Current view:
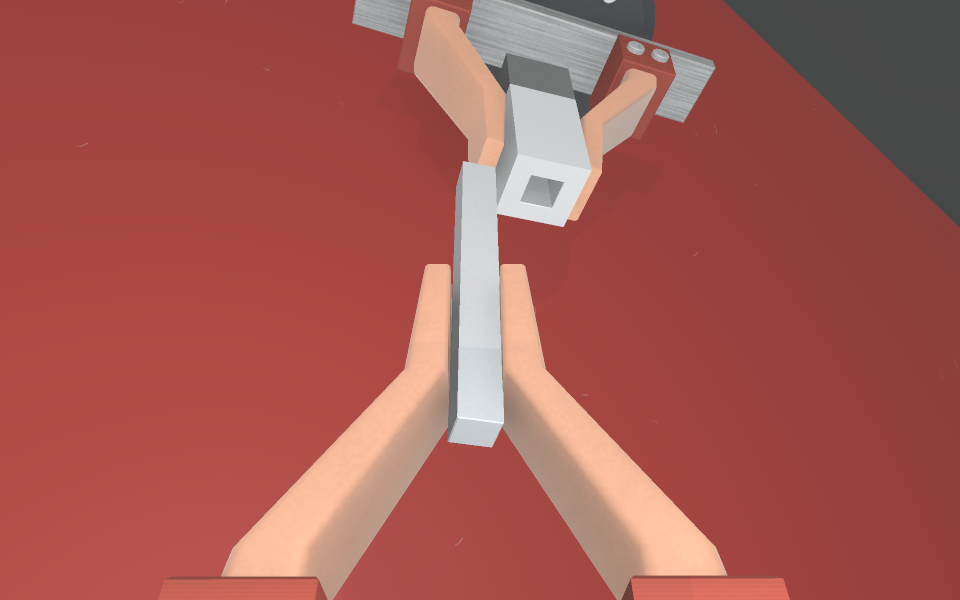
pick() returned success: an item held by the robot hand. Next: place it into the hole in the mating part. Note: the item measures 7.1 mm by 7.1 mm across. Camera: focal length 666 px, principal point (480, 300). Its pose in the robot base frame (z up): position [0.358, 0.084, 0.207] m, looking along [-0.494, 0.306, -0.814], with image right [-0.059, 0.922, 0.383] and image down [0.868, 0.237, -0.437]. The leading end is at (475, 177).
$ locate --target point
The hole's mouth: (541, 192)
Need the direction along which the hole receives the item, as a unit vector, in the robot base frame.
[-0.97, 0.00, -0.23]

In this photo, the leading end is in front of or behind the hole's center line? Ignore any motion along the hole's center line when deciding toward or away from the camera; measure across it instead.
in front

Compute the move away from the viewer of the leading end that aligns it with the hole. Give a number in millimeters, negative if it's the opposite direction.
+13.0

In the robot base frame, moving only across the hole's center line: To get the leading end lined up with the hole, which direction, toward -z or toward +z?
-z

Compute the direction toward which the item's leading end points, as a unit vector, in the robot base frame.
[-0.97, 0.04, -0.25]

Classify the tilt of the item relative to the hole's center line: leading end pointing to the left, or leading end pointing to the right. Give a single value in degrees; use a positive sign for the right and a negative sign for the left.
+1.3

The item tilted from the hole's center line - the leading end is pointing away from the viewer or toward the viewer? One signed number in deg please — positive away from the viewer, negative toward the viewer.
+1.8

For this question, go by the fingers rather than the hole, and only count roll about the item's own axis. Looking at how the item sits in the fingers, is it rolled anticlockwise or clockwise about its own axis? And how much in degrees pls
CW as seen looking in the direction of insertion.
clockwise, 13.2°

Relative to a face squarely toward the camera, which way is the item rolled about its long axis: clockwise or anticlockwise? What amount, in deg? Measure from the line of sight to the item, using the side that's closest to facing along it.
clockwise, 13.3°
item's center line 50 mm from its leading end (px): (475, 356)
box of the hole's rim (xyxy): [520, 175, 564, 208]
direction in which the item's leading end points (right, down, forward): [0.00, -0.72, 0.69]
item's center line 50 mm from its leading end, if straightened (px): (483, 362)
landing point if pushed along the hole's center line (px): (474, 154)
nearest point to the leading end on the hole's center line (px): (545, 215)
